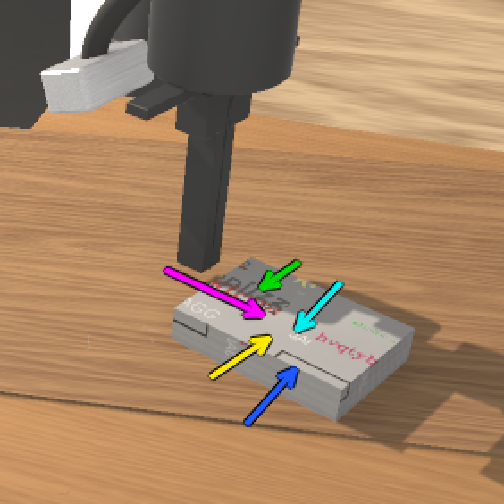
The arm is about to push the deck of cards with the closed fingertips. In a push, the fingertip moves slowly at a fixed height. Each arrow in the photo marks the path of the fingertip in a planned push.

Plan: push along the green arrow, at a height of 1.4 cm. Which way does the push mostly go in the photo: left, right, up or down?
left

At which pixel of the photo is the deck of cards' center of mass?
[290, 333]

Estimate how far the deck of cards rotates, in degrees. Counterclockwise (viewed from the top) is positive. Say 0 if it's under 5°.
15
